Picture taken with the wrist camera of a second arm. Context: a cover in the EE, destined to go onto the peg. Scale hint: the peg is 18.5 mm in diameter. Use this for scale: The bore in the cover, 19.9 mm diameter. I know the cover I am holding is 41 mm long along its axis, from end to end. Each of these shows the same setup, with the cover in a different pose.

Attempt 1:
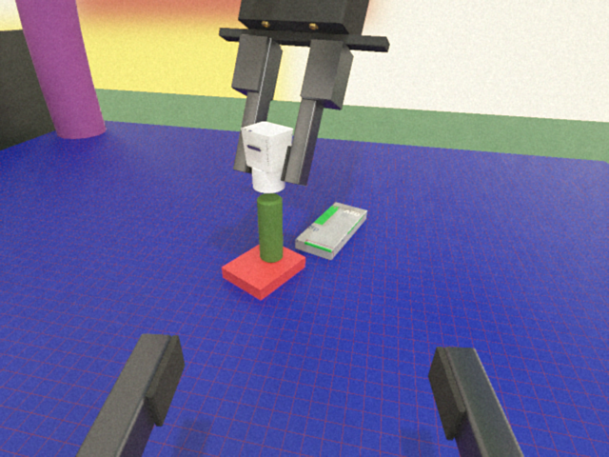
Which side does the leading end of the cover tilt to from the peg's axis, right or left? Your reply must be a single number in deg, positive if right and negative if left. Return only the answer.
0.0

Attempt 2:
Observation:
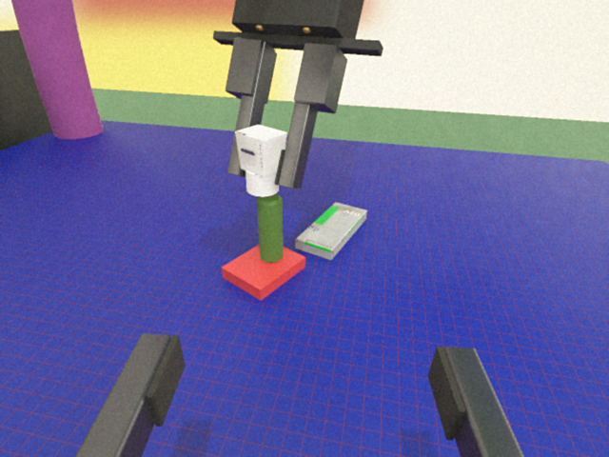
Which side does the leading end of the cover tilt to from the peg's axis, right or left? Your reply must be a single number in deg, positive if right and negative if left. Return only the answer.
-0.7
